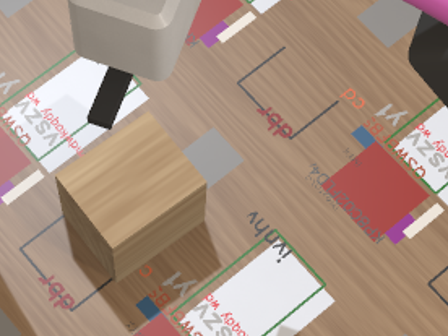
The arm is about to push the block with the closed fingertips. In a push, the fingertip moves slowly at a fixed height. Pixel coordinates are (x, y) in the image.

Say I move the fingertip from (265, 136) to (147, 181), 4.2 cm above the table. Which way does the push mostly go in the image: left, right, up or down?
left

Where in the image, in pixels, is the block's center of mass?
(132, 198)

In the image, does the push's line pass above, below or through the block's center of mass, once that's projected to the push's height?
Through it

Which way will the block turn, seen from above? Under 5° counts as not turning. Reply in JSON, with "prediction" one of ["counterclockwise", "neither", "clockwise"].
{"prediction": "neither"}
